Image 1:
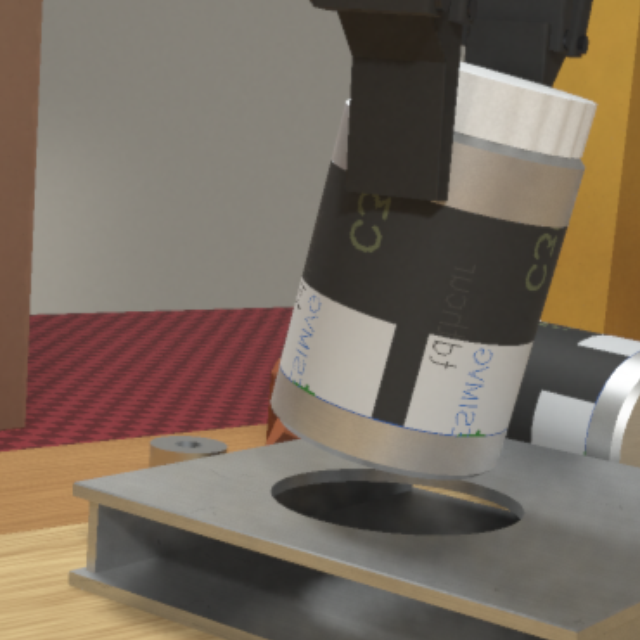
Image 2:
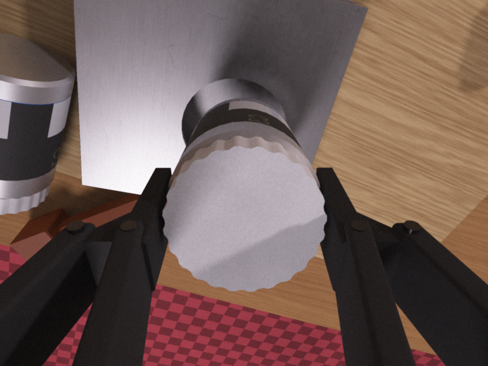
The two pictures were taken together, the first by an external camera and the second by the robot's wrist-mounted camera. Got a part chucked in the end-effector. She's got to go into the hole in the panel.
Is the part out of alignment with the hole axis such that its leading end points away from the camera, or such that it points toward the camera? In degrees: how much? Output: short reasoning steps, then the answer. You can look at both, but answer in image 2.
Leading end at (242, 148)
50 mm back along its center line: (243, 182)
If it were straight, that would be at (241, 202)
The difference has a component of 18.8 px toward the camera
At about 1.95 px/mm, that's 18.8 / 1.95 = 9.6 mm
Its tail end leans asin(9.6 / 50) = 11° that way, so its leading end points away from the camera
=> 11° away
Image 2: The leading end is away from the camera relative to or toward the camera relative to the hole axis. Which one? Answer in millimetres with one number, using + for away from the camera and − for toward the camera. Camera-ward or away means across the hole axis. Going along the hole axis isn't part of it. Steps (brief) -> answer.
Image 2: leading end at (242, 148), hole at (234, 131)
Image 1: leading end at (383, 436), hole at (397, 499)
Let g be the gap along the axis, d the offset away from image 2's camera, and s the offset to the right in image 2
s ≈ 4.8 mm
In image 2 it looks 9.3 mm out along the axis: 0.42 g + 0.91 d - 0.03 s = 9.3
In image 1 it looks 14.5 mm out along the axis: 0.97 g + 0.1 d - 0.22 s = 14.5
Solving: g = 15.7 mm, d = 3.1 mm
=> 3.1
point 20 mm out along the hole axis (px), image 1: (405, 418)
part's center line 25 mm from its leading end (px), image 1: (410, 336)
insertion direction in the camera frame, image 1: [-0.09, 0.98, 0.18]
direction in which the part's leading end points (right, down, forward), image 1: [-0.26, 0.93, 0.26]
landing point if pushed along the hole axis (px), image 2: (242, 136)
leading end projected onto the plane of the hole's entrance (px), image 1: (377, 500)
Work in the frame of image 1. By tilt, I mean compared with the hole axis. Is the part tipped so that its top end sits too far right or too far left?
right
